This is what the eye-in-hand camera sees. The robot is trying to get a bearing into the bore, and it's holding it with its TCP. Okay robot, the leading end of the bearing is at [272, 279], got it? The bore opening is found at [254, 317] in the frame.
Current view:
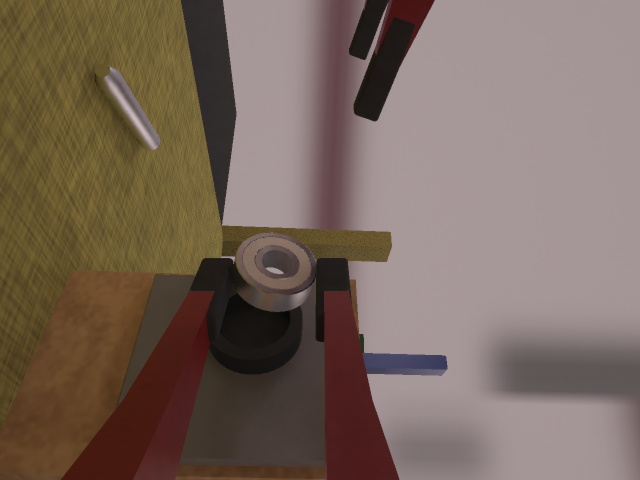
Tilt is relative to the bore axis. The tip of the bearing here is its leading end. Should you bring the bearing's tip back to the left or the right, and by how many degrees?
The right, 11°

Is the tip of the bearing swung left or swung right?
It's swung left.

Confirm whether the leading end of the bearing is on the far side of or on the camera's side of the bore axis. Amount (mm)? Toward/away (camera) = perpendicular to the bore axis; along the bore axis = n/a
camera's side, 3.7 mm

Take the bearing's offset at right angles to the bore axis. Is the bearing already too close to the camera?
Yes
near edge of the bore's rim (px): [254, 348]
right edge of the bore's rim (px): [290, 315]
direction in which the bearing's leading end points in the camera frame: [-0.25, 0.69, 0.68]
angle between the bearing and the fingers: 72°

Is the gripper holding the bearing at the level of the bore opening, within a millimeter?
no
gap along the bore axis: 23.7 mm
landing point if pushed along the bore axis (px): [273, 325]
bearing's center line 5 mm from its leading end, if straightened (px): [272, 267]
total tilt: 11°
